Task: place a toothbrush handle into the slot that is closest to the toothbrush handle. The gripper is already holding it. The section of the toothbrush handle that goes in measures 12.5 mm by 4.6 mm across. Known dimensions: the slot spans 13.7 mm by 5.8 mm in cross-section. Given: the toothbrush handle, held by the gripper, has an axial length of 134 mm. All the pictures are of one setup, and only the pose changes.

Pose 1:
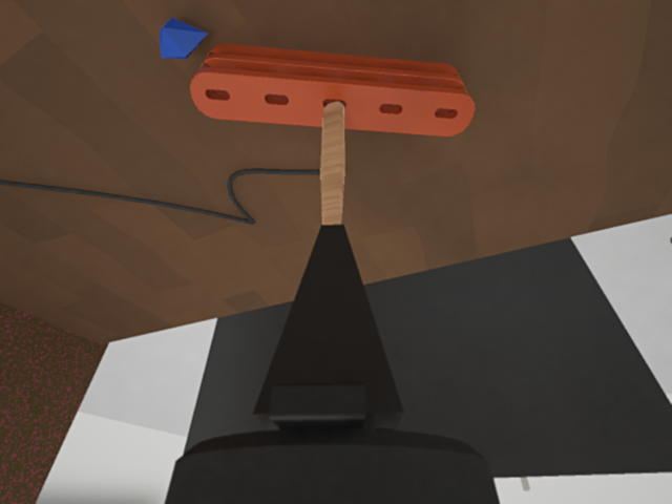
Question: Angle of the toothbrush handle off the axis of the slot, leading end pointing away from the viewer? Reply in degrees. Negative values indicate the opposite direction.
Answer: -7
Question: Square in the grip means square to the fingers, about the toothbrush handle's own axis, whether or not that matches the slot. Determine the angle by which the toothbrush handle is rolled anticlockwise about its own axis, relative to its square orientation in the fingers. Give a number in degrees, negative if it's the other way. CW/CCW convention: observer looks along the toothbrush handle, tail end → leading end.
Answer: 14
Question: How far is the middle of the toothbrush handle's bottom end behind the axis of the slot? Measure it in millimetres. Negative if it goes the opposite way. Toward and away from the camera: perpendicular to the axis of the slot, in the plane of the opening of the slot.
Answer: 0
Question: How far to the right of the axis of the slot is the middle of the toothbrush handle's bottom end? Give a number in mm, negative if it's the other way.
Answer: -1
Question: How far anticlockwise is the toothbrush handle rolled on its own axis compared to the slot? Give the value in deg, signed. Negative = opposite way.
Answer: 22
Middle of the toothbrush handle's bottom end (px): (333, 104)
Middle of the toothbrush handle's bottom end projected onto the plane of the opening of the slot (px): (333, 104)

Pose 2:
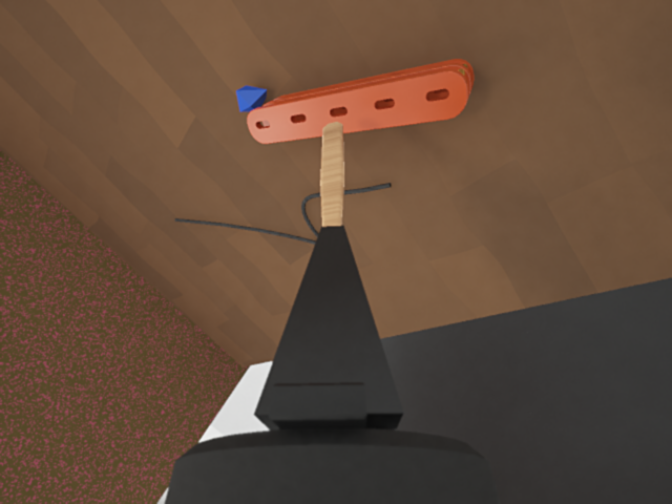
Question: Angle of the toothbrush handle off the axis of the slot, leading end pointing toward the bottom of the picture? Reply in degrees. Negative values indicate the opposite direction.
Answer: -11
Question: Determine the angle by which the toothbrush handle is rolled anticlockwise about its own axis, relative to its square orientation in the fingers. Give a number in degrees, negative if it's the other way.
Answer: 12
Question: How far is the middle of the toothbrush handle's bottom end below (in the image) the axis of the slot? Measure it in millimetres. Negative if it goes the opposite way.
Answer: -2
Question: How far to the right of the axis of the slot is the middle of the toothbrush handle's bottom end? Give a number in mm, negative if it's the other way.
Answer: 9
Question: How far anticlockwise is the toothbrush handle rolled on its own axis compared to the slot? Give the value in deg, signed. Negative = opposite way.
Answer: -2
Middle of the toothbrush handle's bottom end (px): (333, 124)
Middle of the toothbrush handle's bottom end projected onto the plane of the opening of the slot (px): (351, 109)

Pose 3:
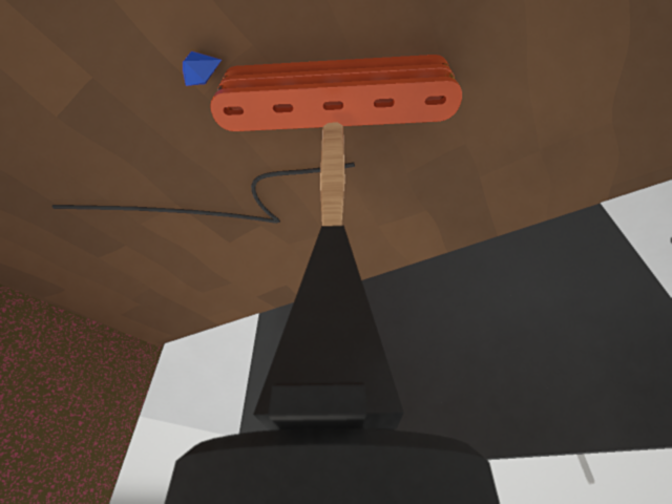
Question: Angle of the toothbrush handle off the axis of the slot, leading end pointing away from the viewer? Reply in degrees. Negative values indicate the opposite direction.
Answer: 0
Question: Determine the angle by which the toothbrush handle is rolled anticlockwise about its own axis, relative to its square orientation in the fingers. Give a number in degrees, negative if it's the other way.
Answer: 0
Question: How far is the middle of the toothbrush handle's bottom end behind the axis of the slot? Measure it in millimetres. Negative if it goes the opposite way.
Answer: 0
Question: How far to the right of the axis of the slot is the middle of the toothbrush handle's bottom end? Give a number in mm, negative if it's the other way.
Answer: 0
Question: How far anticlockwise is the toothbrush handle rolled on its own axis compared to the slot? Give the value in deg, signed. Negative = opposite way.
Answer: 0
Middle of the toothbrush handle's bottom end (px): (333, 124)
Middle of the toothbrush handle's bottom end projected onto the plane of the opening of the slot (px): (333, 105)

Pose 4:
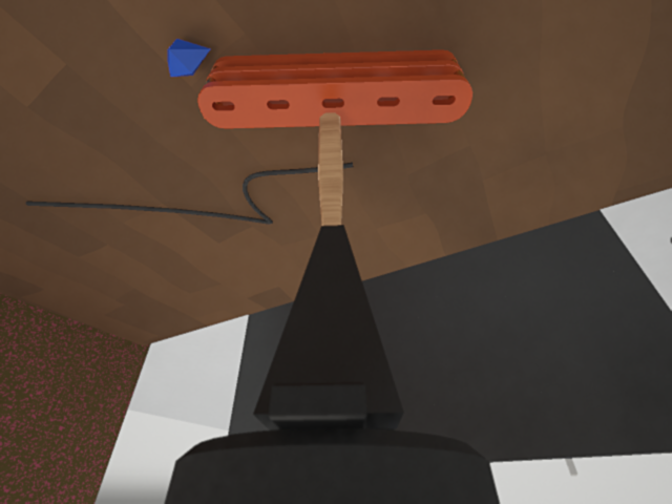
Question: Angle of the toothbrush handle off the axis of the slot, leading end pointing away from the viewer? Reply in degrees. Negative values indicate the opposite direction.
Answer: -2
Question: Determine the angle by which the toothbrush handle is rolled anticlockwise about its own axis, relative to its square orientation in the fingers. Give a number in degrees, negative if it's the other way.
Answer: 0
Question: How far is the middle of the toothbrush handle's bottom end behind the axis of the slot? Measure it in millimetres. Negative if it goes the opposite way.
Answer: 3
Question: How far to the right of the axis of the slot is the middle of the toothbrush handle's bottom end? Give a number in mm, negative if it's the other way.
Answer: -2
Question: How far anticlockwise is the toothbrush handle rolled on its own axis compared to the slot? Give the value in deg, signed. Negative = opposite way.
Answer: 2
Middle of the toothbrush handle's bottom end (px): (329, 115)
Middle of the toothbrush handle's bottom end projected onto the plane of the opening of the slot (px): (329, 108)

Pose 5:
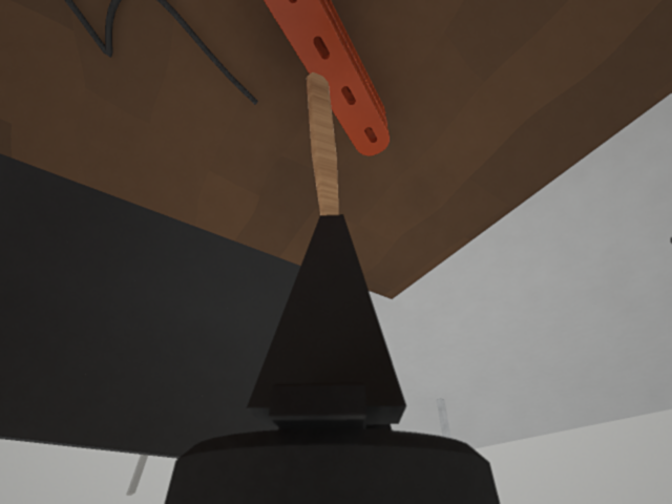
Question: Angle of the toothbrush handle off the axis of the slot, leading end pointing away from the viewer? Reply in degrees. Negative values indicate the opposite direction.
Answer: -15
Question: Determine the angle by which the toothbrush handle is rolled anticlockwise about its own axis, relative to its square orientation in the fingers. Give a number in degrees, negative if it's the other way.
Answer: -30
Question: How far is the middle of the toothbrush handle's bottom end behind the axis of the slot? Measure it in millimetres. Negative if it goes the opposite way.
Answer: 2
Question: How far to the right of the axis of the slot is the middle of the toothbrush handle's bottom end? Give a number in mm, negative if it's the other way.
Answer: 0
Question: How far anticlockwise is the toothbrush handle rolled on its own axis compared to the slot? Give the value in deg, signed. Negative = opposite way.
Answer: 31
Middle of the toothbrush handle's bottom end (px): (317, 76)
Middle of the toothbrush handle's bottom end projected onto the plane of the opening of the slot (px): (321, 50)

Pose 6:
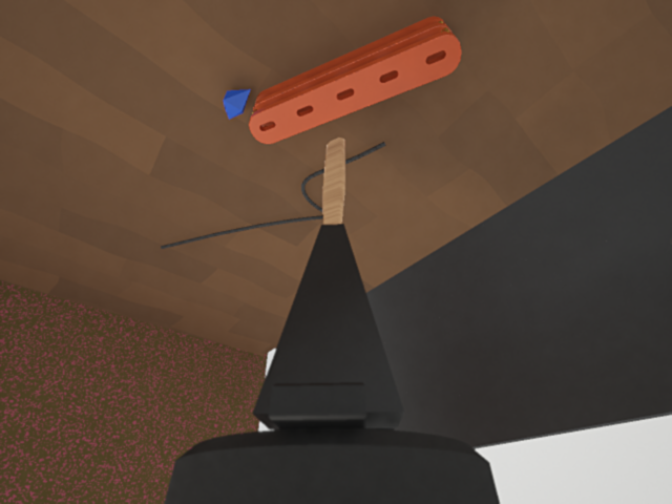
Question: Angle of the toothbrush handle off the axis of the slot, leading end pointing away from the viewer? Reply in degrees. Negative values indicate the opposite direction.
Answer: 5
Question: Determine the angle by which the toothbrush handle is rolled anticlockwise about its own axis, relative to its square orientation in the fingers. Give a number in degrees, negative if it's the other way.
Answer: 22
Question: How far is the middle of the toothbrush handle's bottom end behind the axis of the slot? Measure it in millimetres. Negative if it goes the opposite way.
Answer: 3
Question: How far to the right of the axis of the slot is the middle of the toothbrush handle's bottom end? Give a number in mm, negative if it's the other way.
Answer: -8
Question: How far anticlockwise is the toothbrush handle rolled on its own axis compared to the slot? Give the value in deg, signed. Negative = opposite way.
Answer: 3
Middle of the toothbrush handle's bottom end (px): (335, 141)
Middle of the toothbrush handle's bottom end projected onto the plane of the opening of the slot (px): (334, 99)
